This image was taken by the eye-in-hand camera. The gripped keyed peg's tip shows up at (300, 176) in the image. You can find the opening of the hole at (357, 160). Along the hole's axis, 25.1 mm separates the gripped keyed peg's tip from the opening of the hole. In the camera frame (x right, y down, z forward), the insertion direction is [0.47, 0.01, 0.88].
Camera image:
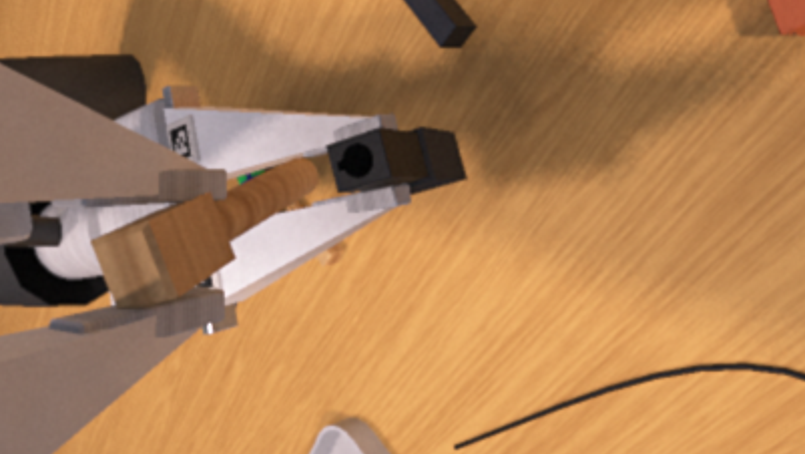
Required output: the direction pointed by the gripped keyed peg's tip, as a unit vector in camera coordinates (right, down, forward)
[0.40, -0.21, 0.89]
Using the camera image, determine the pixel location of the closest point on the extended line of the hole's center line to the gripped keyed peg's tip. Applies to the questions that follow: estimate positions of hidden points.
(311, 158)
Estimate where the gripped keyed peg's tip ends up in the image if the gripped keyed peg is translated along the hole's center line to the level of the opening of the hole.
(347, 175)
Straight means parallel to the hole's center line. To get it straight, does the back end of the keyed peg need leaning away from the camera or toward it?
Away from the camera
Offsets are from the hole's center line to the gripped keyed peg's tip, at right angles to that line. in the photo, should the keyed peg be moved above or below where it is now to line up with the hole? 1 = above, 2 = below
1
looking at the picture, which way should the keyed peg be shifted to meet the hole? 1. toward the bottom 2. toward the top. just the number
2
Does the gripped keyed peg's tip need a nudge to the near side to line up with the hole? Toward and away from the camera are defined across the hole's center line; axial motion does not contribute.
yes
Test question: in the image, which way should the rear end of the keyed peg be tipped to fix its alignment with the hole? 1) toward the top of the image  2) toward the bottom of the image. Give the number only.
1
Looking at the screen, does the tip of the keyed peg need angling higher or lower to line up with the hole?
Lower
